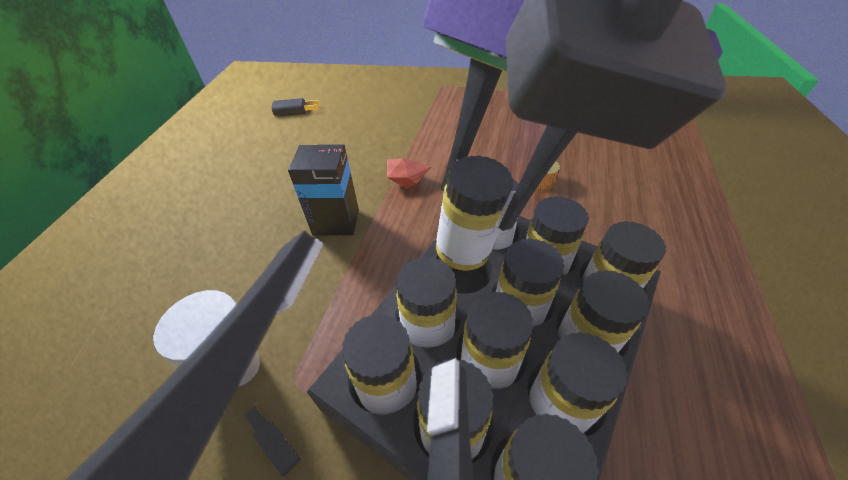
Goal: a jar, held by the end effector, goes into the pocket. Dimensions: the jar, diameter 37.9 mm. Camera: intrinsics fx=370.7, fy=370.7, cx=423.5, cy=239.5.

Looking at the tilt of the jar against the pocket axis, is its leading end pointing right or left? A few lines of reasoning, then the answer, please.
Leading end at (462,248)
50 mm back along its center line: (475,199)
If it were straight, that would be at (466,194)
The difference has a component of 8.8 px right
At about 1.7 px/mm, that's 8.8 / 1.7 = 5.2 mm
Its back end leans asin(5.2 / 50) = 6° that way, so its leading end points left
Final answer: Left
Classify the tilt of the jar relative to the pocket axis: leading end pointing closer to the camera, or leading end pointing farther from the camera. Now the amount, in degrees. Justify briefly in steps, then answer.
Leading end at (462,248)
50 mm back along its center line: (475,199)
If it were straight, that would be at (466,194)
The difference has a component of 4.2 px closer to the camera
At about 1.13 px/mm, that's 4.2 / 1.13 = 3.7 mm
Its back end leans asin(3.7 / 50) = 4° that way, so its leading end points farther from the camera
Final answer: Farther, 4°
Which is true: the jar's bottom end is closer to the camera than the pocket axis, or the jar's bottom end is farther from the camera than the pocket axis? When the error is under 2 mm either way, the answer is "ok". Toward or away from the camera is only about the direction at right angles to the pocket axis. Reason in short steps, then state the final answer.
Leading end at (462,248), pocket at (462,268)
Gap along the axis ≈ 27.8 mm
Pushed straight in, it lands at (460,272)
Its miss has a component of 4.4 px closer to the camera
Scale that way ≈ 1.06 px/mm
Offset = 4.4 / 1.06 = 4.2 mm
Final answer: Closer
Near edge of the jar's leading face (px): (460,269)
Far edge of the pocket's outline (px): (464,246)
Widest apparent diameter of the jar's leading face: 49 px
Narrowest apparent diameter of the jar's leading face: 39 px
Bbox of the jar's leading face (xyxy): [438, 229, 486, 269]
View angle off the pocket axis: 38°
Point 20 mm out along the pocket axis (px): (463,251)
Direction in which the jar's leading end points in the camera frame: [-0.06, 0.60, 0.80]
